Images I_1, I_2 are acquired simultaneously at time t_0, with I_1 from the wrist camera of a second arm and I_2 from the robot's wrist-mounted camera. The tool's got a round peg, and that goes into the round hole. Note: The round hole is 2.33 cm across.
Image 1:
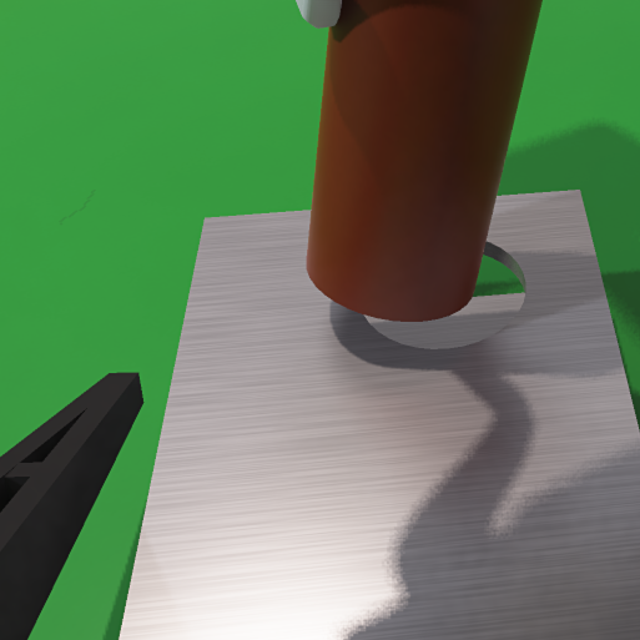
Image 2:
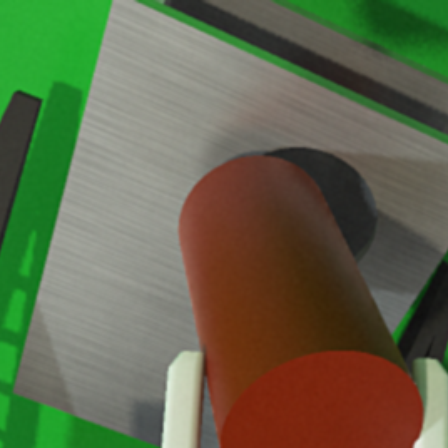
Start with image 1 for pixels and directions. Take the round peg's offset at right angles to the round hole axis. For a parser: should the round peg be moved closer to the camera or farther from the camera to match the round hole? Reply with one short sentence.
It should be moved farther from the camera.
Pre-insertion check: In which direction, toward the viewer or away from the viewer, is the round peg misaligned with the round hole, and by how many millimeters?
Toward the viewer, 1 mm
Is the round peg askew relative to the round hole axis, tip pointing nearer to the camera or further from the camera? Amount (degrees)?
9° nearer
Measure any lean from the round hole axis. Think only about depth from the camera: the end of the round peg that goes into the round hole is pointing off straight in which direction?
Toward the camera
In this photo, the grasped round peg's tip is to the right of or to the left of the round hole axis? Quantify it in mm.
7 mm left
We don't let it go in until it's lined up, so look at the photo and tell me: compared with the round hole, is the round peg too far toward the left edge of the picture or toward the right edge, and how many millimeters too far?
Toward the left edge, 7 mm
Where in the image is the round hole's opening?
(442, 288)
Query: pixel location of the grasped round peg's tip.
(392, 272)
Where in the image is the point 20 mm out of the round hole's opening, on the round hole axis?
(429, 169)
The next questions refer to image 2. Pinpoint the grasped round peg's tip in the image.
(253, 228)
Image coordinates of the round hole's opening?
(300, 218)
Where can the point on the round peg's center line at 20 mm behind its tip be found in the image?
(277, 299)
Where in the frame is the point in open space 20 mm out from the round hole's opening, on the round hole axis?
(285, 294)
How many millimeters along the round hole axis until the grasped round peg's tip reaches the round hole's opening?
5 mm
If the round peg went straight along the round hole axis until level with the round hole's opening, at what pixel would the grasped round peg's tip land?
(258, 210)
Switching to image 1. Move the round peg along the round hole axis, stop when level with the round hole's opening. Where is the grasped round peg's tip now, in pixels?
(396, 300)
